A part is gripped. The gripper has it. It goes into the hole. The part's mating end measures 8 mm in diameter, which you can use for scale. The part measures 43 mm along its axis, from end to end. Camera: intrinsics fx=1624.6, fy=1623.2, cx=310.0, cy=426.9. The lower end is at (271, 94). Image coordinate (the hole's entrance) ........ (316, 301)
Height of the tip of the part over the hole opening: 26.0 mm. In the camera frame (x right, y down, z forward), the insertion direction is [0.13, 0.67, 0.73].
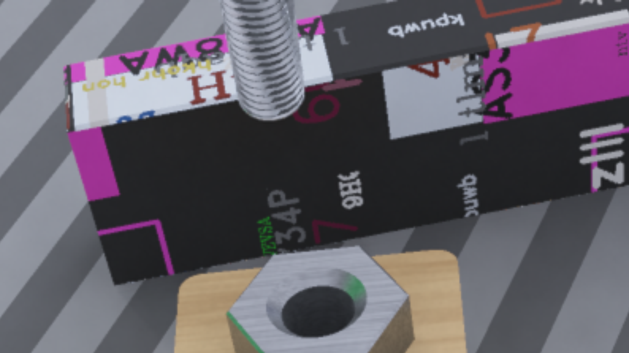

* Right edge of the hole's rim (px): (353, 295)
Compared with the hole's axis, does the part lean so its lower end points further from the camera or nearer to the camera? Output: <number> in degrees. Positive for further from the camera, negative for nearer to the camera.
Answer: 16
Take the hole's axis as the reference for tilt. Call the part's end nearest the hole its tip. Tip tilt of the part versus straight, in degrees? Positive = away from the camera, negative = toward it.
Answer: +16°
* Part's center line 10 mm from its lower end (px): (262, 38)
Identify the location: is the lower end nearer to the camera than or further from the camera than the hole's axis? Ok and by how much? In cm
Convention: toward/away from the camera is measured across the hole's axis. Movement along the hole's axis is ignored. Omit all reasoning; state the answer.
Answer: 0.79 cm further
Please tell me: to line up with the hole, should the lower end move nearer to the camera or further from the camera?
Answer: Nearer
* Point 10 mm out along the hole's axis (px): (305, 241)
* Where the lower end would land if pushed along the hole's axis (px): (302, 261)
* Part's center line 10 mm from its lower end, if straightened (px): (257, 21)
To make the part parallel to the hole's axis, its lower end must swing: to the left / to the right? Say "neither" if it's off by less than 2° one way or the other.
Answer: neither
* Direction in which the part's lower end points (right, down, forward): [0.08, 0.44, 0.90]
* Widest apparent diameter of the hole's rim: 75 px
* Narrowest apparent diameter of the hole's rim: 51 px
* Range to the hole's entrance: 20.2 cm
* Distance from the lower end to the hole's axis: 0.79 cm
